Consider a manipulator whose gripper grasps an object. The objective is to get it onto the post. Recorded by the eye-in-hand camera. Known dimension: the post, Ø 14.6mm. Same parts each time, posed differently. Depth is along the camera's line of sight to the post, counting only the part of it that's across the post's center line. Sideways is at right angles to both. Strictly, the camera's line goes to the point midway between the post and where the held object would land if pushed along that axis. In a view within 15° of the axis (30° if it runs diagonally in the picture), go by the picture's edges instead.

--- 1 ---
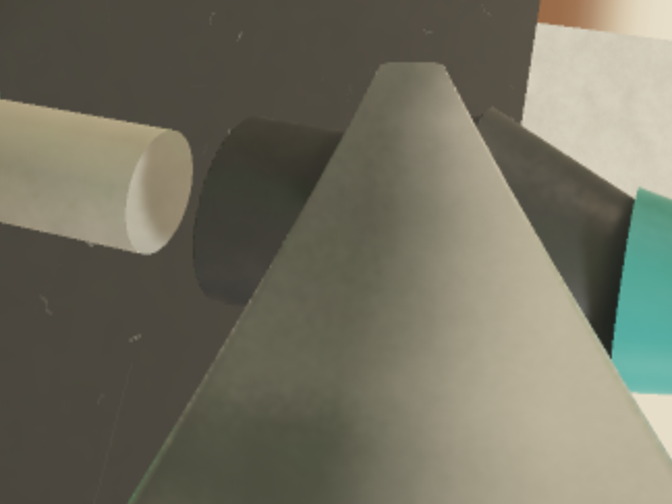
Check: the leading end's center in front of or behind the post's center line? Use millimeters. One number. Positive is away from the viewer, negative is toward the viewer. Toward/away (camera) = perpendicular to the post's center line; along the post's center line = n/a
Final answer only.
0.0
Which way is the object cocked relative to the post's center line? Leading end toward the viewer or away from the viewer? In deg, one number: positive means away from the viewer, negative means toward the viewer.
0.2
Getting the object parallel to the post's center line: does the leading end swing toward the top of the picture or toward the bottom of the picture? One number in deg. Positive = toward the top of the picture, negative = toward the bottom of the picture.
-0.3
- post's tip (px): (161, 191)
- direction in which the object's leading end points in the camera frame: [-0.95, -0.13, 0.29]

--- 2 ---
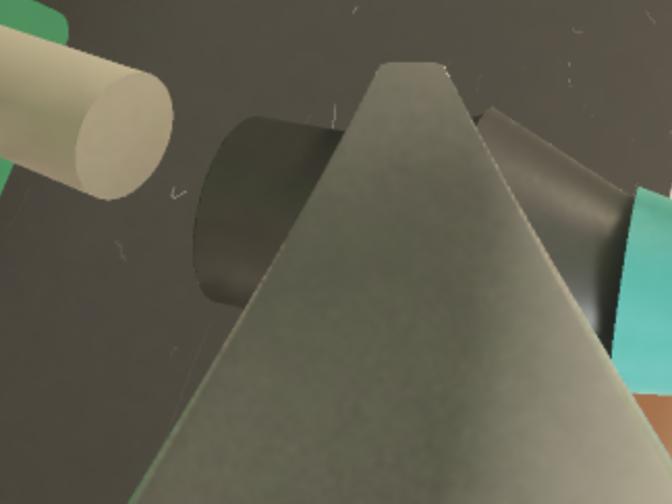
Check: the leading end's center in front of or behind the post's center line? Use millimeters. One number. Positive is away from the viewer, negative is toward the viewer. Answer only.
10.5
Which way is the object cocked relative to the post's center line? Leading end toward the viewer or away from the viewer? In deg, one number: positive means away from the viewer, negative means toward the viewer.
-8.6
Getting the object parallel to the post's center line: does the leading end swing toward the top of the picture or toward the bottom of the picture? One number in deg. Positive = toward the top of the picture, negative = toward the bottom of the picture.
8.5
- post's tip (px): (126, 136)
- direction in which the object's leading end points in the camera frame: [-0.95, -0.13, 0.29]

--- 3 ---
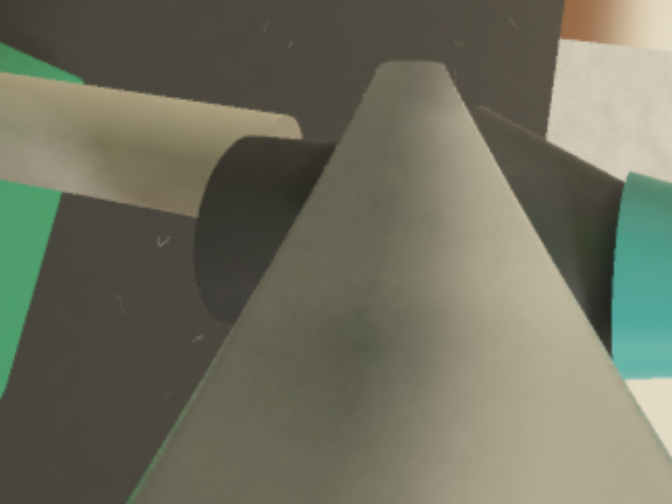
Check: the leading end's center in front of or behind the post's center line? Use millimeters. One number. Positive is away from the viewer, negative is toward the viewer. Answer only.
-9.9
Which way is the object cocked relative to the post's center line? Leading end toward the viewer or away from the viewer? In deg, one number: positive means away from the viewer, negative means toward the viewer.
2.7
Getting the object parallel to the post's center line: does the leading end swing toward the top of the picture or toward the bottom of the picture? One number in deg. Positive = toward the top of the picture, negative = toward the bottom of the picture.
3.6
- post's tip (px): (279, 172)
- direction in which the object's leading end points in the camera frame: [-0.94, -0.03, 0.33]

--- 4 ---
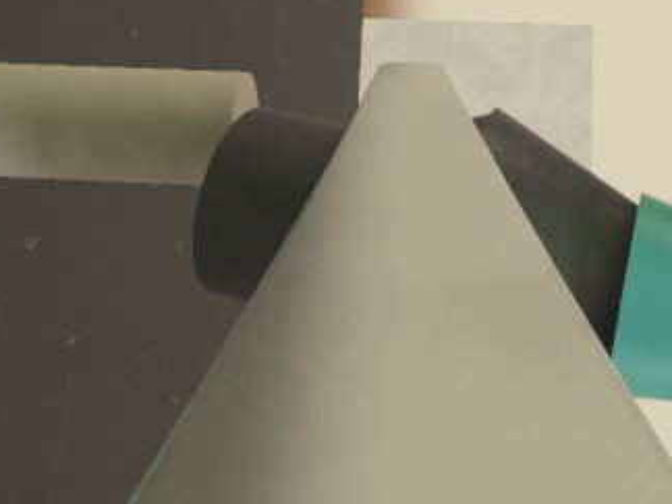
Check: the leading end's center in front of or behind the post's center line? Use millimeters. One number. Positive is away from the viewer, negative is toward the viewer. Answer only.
-11.9
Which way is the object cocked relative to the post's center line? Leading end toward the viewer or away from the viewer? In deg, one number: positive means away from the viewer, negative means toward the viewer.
10.1
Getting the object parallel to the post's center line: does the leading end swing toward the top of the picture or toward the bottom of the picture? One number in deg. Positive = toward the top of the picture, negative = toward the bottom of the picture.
-9.6
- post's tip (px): (245, 129)
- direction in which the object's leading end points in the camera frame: [-0.95, -0.16, 0.27]

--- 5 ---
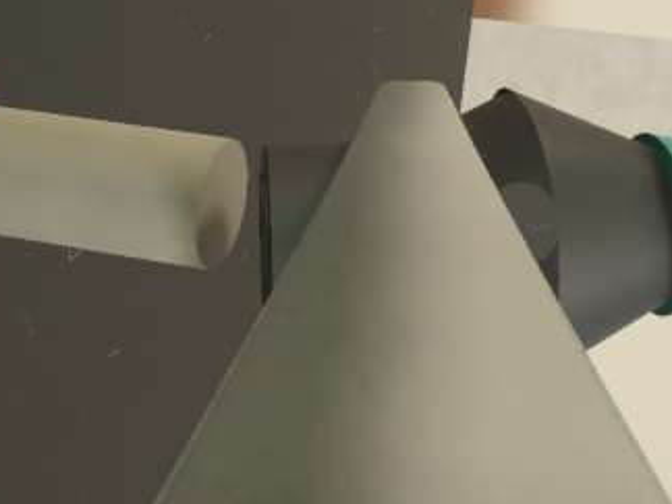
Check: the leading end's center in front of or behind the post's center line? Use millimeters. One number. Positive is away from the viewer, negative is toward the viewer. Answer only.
-4.6
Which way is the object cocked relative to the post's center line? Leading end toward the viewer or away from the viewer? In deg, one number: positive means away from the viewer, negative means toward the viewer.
-20.6
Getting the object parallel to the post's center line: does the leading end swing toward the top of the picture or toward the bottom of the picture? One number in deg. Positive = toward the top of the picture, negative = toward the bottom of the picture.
11.9
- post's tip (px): (223, 203)
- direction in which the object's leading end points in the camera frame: [-0.98, 0.01, -0.19]
